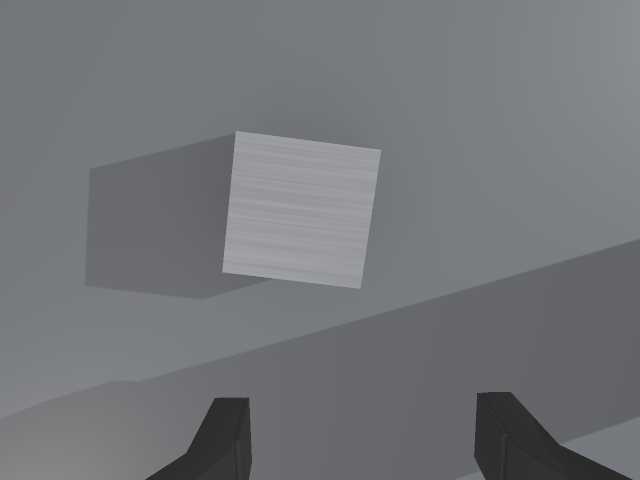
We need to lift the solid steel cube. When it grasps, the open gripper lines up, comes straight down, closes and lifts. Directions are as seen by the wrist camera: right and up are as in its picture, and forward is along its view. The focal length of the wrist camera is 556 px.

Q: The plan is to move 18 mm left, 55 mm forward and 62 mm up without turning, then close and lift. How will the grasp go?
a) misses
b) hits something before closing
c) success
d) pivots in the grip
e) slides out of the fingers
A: c

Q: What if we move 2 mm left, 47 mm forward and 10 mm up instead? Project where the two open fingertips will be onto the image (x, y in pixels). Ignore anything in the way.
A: [262, 353] and [431, 350]

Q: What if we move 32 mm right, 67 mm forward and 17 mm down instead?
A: [358, 414] and [511, 411]

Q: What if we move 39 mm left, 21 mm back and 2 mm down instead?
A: [60, 470] and [324, 465]
